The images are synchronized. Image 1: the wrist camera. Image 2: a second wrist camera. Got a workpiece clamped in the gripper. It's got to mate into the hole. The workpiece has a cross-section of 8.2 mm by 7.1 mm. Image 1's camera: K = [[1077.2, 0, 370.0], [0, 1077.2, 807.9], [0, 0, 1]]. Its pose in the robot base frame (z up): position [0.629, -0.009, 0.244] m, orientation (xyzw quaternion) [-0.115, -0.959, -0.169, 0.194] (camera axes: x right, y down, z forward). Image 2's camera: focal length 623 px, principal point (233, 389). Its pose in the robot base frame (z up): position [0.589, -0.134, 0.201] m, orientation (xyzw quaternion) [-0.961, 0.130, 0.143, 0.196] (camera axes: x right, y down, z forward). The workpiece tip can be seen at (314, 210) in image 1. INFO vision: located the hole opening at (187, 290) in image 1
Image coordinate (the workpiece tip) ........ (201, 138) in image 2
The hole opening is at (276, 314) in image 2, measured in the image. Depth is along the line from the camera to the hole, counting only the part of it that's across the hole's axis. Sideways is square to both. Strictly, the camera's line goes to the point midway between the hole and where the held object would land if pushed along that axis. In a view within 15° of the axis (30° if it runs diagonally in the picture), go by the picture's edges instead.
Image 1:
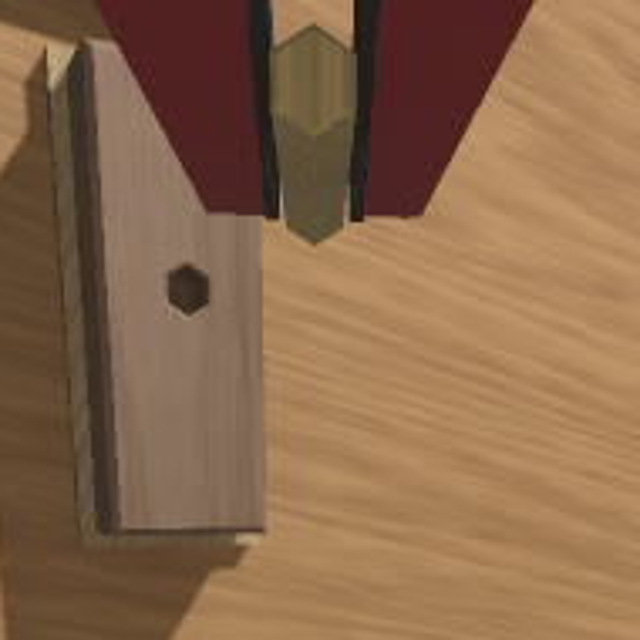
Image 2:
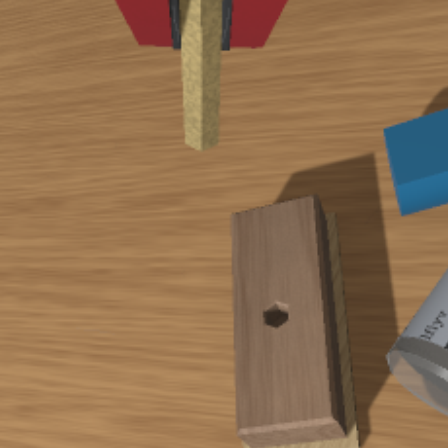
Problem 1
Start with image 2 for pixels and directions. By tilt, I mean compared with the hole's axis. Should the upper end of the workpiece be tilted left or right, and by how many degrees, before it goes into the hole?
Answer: Left, 20 degrees

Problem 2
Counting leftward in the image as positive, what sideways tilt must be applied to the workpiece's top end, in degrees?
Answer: 20°

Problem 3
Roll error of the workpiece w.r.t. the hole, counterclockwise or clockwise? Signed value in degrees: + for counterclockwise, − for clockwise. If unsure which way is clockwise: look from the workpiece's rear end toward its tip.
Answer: 0

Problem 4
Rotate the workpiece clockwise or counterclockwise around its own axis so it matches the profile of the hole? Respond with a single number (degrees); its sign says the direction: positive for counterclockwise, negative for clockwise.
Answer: 0
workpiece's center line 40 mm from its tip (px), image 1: (313, 109)
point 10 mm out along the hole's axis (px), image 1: (202, 283)
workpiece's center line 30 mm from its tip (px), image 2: (200, 8)
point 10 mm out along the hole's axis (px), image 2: (268, 300)
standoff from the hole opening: 80.5 mm
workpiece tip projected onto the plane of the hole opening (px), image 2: (292, 308)
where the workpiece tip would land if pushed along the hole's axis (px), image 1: (159, 295)
